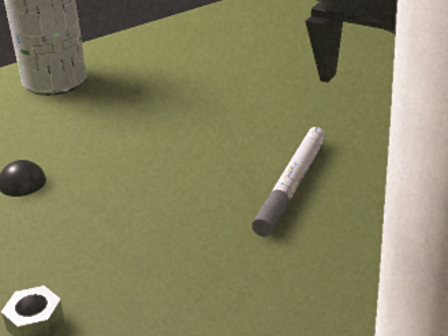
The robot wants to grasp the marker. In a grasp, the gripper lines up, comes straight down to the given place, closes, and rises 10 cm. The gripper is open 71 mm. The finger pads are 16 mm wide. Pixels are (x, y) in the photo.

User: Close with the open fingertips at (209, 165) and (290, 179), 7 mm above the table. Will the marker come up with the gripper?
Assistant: No
